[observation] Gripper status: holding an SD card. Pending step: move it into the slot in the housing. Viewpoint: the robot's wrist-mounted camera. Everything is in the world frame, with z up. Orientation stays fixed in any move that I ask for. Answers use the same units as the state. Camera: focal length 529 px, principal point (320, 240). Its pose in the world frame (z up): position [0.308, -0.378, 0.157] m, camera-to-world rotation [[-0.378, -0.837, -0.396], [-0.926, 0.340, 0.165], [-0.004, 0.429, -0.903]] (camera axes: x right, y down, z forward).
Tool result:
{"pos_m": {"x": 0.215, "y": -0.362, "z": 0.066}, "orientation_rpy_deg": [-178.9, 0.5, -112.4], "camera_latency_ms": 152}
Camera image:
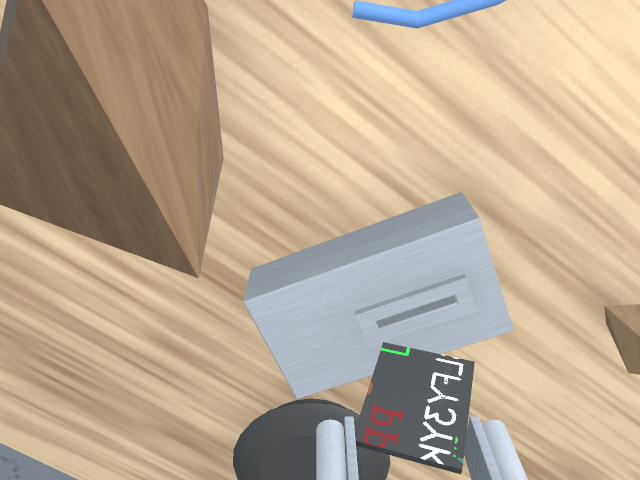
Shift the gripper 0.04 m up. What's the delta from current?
{"x": 0.000, "y": 0.000, "z": 0.040}
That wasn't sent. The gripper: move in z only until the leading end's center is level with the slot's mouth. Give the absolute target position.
{"x": 0.215, "y": -0.362, "z": 0.047}
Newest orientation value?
[-178.9, 0.5, -112.4]
